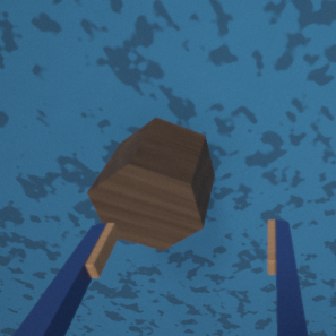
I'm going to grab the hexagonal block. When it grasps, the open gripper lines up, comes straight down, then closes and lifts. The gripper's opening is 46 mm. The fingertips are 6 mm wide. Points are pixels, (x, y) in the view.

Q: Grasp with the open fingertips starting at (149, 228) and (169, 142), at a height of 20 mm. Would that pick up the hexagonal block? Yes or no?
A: Yes
